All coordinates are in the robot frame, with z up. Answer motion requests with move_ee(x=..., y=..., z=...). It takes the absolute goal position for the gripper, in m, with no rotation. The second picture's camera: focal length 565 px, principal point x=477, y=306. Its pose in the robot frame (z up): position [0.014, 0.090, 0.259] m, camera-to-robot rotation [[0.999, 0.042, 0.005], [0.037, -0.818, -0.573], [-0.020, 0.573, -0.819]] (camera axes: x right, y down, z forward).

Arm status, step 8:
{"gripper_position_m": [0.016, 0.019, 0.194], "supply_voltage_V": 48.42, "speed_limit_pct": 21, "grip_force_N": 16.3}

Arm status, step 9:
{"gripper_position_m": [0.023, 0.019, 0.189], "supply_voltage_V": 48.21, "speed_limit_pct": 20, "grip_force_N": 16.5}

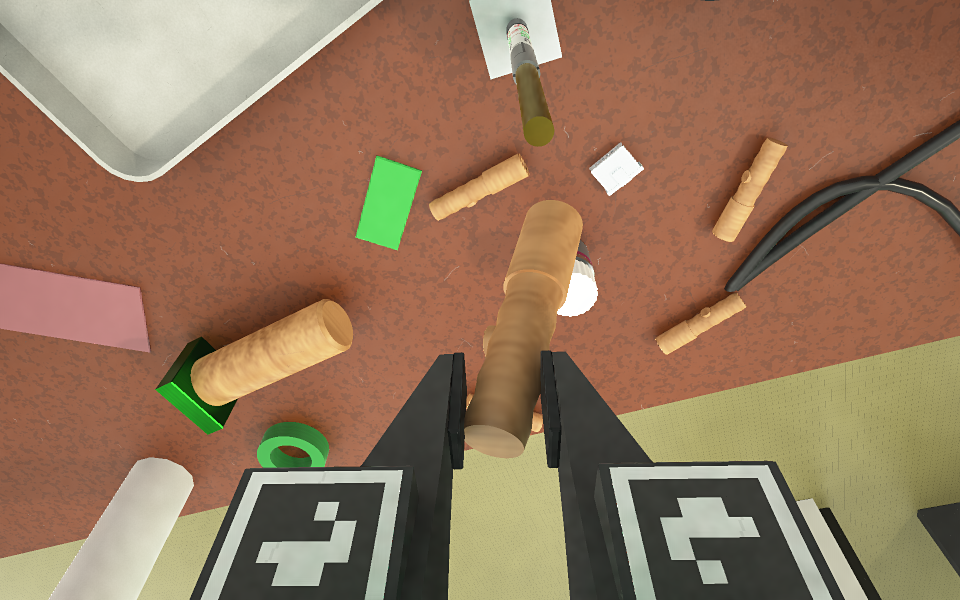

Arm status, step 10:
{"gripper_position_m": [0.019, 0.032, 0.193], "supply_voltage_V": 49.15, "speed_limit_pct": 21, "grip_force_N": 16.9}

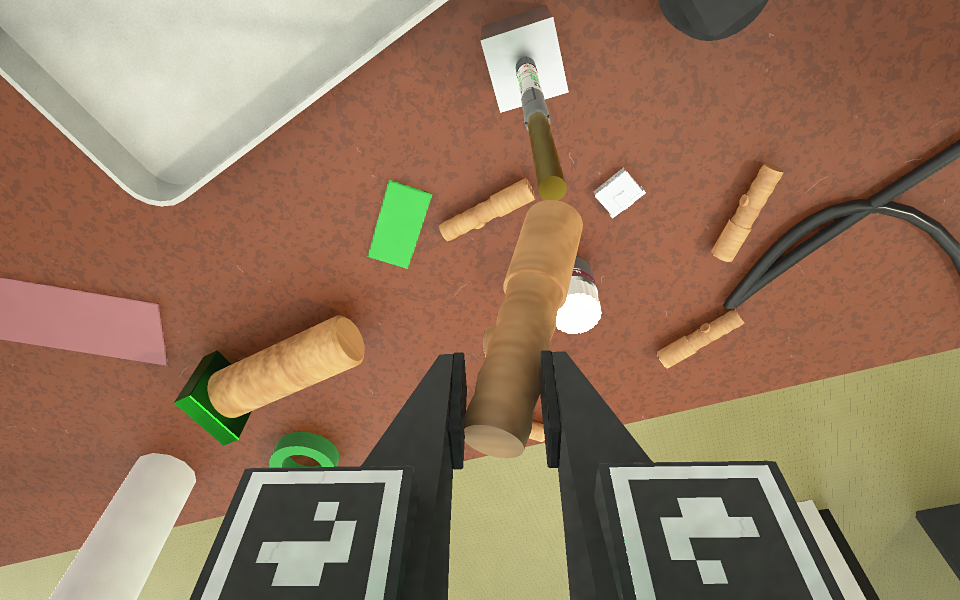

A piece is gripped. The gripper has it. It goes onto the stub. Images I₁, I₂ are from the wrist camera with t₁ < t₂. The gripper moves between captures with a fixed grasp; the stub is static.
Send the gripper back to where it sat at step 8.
move_ee(x=0.016, y=0.019, z=0.194)
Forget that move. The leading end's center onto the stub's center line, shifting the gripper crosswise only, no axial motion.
move_ee(x=0.020, y=0.034, z=0.193)
